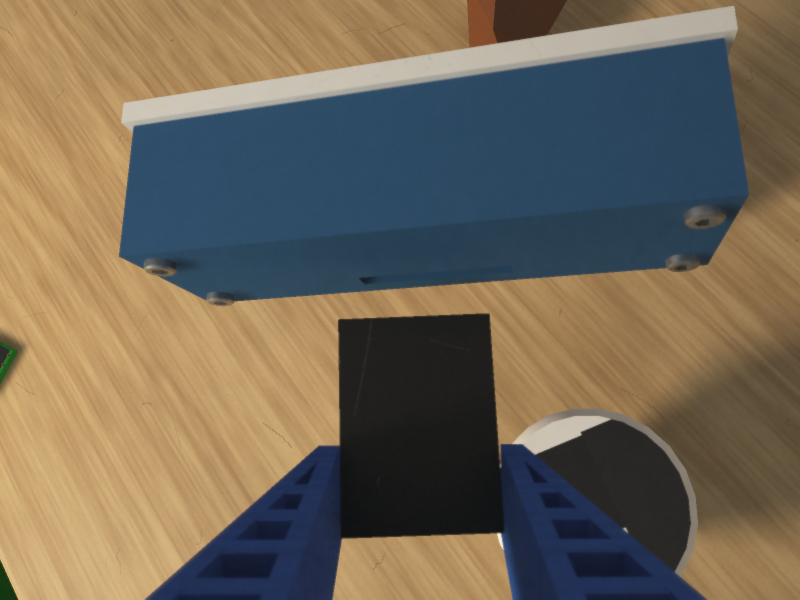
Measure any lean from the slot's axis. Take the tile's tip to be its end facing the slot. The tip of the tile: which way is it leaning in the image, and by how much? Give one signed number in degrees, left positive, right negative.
2°

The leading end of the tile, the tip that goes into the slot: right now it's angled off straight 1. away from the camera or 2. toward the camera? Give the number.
2

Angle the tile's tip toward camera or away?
away

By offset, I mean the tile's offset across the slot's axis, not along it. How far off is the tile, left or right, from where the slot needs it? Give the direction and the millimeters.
5 mm left

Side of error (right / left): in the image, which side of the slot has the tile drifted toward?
Left
